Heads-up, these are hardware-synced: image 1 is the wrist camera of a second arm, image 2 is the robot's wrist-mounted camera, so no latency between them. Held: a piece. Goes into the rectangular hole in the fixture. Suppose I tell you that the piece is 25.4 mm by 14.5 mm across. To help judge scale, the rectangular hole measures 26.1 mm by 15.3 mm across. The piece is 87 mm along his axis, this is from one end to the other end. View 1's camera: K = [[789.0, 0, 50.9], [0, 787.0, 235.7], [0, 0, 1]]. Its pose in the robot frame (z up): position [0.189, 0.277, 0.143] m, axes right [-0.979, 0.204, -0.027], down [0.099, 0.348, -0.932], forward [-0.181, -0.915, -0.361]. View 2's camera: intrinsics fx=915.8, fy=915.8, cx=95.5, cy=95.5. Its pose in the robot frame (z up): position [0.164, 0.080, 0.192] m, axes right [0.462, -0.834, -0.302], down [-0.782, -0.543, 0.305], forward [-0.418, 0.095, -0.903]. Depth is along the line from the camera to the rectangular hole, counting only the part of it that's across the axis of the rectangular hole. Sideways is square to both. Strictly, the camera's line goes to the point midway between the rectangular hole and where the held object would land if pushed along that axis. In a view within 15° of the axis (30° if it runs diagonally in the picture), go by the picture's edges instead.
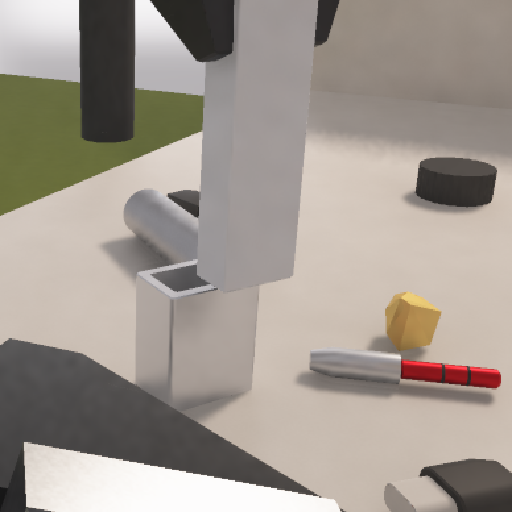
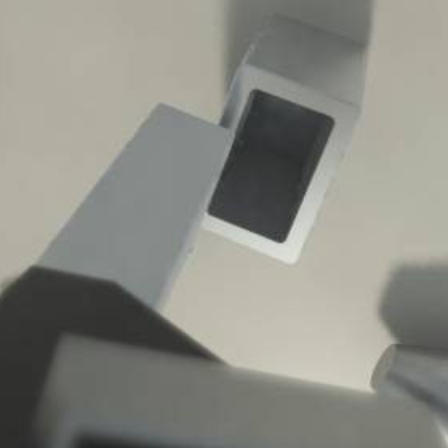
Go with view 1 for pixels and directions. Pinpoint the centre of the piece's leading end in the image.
(244, 278)

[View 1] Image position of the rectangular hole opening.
(197, 275)

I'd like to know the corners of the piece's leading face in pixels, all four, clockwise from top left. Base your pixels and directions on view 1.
(199, 277), (262, 263), (289, 278), (224, 293)

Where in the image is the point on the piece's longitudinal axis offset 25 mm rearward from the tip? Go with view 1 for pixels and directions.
(249, 199)

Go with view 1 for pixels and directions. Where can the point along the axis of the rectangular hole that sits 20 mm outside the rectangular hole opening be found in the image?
(200, 215)

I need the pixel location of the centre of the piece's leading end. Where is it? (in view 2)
(175, 176)

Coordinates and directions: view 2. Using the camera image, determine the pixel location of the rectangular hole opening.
(268, 167)

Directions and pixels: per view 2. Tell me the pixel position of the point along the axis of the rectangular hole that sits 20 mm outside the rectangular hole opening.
(251, 215)

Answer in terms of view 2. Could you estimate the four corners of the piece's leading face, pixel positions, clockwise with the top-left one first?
(163, 106), (230, 132), (187, 243), (124, 216)

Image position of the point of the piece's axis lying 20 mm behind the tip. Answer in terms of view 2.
(147, 224)

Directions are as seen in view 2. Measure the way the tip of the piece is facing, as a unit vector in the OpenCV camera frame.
[0.30, -0.30, 0.90]

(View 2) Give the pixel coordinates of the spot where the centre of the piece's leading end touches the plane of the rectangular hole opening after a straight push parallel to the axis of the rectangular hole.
(179, 169)

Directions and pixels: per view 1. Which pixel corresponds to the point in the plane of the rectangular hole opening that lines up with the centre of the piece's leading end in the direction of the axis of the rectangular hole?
(243, 288)

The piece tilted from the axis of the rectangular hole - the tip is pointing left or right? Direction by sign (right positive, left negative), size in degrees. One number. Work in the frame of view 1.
0

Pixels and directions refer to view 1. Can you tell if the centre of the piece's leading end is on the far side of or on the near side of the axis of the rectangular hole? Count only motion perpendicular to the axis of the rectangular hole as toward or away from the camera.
Near side

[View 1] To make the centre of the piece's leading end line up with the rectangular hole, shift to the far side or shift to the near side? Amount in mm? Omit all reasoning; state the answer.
7.6 mm to the far side

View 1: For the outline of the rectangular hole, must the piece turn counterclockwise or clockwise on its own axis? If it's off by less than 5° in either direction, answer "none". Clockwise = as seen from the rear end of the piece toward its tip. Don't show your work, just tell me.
none

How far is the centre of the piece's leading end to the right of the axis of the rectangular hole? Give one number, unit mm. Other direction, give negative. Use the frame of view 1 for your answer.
14.1
